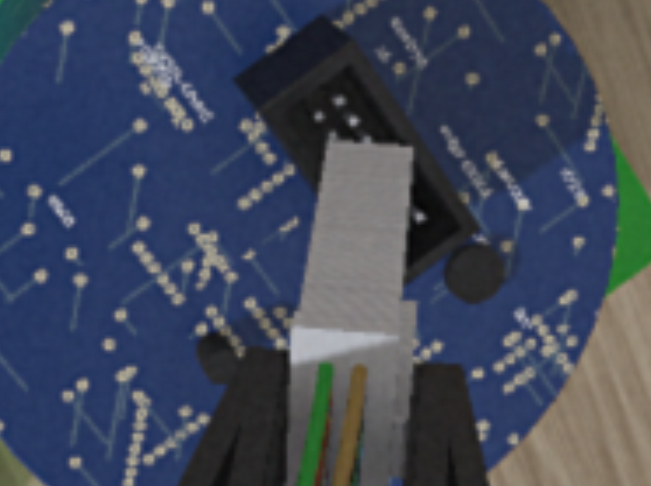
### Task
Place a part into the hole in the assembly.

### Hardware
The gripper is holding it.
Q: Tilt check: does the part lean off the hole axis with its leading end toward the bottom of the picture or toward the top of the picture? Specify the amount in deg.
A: Up, 15°
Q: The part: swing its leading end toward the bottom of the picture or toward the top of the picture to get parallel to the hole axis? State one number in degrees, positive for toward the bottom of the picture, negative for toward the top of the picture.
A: 15
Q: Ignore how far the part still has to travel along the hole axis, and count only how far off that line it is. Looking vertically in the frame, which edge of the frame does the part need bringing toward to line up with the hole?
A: The top edge
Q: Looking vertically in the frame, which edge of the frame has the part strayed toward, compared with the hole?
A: The bottom edge
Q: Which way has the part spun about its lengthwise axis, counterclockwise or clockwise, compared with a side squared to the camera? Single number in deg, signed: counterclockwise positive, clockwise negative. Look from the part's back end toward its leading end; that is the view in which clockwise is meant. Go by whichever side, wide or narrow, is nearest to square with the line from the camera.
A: 3
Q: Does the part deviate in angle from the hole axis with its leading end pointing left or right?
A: Right
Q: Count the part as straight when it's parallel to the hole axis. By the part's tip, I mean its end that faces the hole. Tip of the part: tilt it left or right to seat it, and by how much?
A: Left by 19°
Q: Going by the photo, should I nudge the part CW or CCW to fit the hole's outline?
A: Nudge it 35° CCW.
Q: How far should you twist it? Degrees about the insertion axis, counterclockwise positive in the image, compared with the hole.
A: +35
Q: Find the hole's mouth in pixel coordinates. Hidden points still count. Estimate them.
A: x=374, y=171
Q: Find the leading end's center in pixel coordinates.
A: x=364, y=238
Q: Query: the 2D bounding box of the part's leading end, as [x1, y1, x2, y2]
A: [319, 138, 413, 332]
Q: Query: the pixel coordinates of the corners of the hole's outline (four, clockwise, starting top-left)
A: x=282, y=113, x=350, y=63, x=462, y=228, x=397, y=276
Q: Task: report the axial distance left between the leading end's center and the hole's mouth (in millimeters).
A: 11.3 mm
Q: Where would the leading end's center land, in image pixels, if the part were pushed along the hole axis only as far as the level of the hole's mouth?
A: x=333, y=202
